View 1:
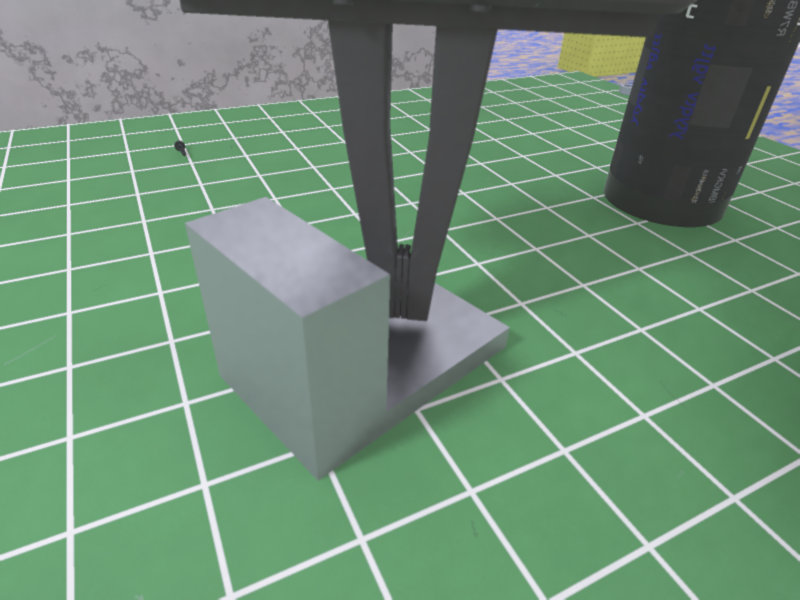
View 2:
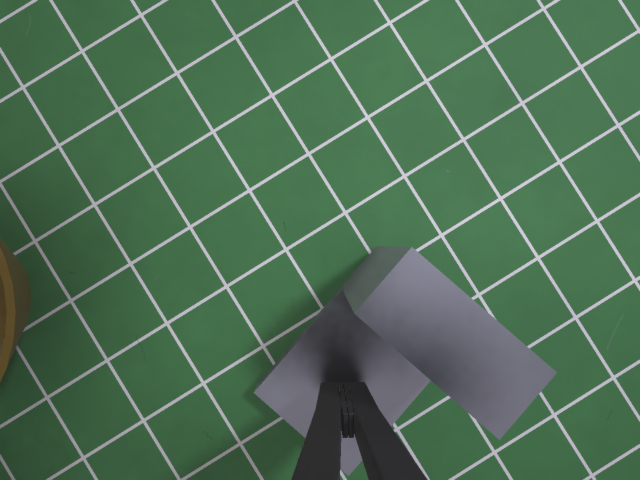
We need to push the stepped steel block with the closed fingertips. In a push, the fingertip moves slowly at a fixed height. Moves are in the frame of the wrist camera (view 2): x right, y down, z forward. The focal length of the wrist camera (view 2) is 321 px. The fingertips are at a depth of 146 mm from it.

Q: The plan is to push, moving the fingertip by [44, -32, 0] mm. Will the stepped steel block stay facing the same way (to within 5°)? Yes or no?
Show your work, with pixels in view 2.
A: The push goes from [343, 392] to [438, 321].
In view 2, it goes mostly right.
The center of mass is at [398, 337]. Projected to the push's height, it's at [394, 332].
The push's line passes below the center of mass.
Pushing right, below the center of mass, turns it counterclockwise.
Answer: No

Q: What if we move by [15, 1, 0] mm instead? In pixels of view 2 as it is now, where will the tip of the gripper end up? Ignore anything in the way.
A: [376, 394]

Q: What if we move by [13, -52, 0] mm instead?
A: [370, 278]

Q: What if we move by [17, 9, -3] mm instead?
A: [381, 415]
